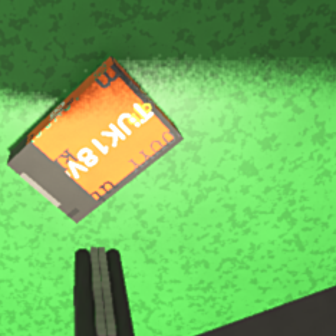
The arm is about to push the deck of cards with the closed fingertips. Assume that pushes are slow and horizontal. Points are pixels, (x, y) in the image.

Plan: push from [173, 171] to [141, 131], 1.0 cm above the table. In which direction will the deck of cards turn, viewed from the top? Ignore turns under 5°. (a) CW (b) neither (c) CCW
c
